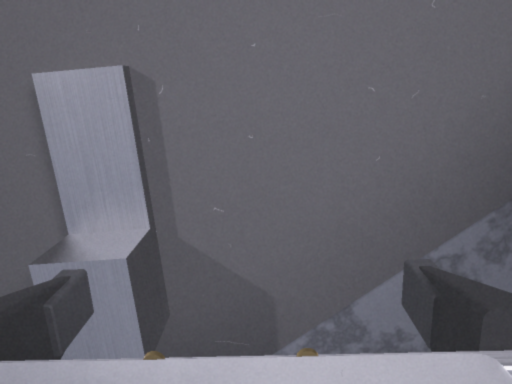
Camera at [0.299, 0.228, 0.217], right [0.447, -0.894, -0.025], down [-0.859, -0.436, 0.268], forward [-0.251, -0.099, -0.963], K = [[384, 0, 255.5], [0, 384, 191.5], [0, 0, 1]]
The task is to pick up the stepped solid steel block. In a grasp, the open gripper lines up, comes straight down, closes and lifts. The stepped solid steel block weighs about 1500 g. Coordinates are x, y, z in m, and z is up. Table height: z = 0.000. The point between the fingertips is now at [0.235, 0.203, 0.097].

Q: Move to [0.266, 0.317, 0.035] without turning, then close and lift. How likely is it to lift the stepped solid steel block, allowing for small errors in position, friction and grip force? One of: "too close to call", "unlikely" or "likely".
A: unlikely

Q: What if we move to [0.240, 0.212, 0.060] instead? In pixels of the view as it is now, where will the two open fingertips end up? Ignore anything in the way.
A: [113, 232] and [361, 224]

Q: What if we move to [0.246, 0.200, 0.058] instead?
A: [144, 230] and [390, 222]

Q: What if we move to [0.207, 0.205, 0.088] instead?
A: [74, 333] and [351, 327]

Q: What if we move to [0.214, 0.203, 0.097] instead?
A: [71, 338] and [369, 331]

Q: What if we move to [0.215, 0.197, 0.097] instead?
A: [89, 342] and [388, 335]

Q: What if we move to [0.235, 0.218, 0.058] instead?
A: [98, 232] and [343, 224]

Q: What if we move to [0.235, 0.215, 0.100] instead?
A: [56, 281] and [375, 272]
